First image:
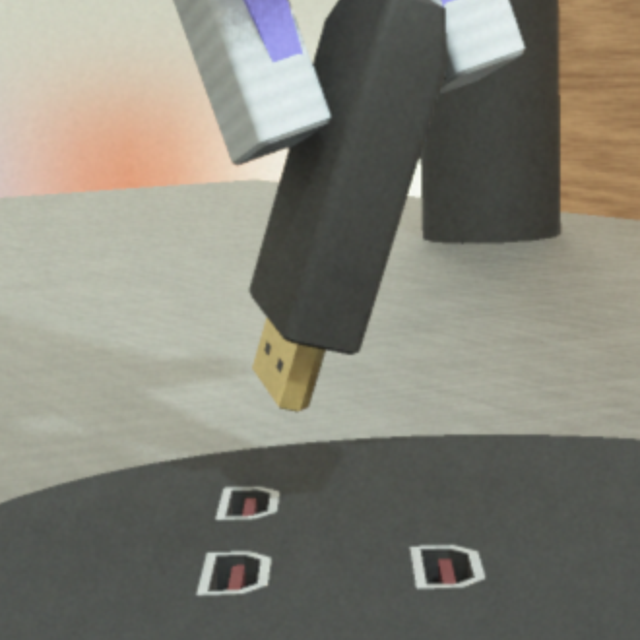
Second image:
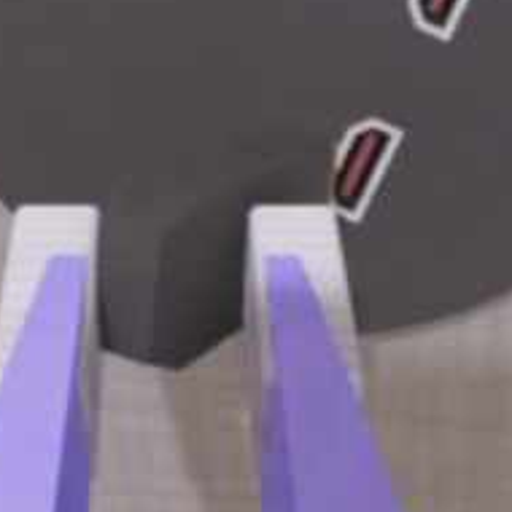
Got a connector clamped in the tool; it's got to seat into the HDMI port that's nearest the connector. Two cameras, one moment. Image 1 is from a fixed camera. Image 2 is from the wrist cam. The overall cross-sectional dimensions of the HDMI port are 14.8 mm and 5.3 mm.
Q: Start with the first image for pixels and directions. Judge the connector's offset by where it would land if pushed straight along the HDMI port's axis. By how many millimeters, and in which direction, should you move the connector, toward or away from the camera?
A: 1.5 mm away from the camera

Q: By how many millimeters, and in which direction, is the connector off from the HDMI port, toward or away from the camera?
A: 1.5 mm toward the camera

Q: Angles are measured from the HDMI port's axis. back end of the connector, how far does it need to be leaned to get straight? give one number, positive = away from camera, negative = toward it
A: +7.3°

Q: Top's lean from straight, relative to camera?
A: 7.3° toward the camera.

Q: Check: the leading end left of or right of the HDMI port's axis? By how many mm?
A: Right, 4.7 mm

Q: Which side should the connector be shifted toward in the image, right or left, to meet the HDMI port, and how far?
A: Left, 4.7 mm

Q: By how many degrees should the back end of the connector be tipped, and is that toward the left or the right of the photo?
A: 17.9°, toward the left.

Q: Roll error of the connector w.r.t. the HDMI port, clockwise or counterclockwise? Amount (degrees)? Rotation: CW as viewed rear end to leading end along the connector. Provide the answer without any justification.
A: Counterclockwise, 17.2 deg

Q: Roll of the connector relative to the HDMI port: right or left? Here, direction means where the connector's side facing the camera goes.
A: Right
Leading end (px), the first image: [281, 392]
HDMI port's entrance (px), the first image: [248, 502]
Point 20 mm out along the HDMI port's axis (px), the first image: [241, 346]
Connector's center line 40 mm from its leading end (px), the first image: [375, 74]
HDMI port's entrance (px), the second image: [357, 168]
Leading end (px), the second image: [318, 189]
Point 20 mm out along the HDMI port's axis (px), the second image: [340, 229]
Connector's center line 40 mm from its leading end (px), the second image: [172, 264]
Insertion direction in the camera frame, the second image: [0.26, -0.50, 0.83]
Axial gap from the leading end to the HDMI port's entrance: 14.3 mm
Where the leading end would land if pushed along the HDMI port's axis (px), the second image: [332, 148]
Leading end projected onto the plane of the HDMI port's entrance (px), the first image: [285, 503]

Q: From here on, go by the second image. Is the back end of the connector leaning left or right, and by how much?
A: Left, 17.2°

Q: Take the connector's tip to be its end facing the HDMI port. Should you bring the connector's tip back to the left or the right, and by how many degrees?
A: The left, 17.2°
